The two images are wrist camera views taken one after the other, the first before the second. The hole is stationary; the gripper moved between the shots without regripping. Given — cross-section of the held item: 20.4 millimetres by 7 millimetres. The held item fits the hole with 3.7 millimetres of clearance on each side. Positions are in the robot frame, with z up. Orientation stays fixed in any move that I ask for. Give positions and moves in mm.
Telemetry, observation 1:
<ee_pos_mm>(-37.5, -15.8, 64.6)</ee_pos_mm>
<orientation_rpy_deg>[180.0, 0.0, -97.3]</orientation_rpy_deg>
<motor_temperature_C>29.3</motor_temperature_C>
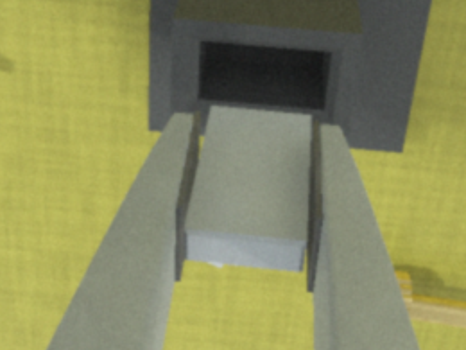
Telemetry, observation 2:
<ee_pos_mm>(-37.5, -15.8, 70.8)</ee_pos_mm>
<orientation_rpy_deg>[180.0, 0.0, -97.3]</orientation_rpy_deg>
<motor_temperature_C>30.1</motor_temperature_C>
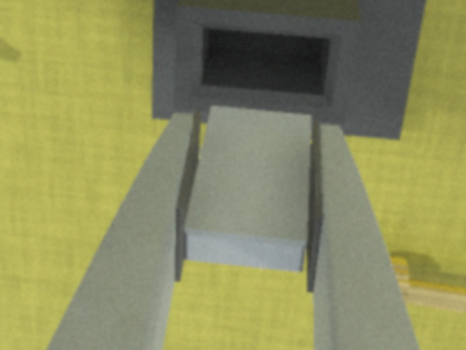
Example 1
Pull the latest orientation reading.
[180.0, 0.0, -97.3]
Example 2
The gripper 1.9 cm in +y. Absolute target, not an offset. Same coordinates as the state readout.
(-37.5, 3.2, 70.8)
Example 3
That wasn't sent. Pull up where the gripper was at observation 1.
(-37.5, -15.8, 64.6)
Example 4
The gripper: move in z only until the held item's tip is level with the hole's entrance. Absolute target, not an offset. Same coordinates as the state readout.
(-37.5, -15.8, 56.6)
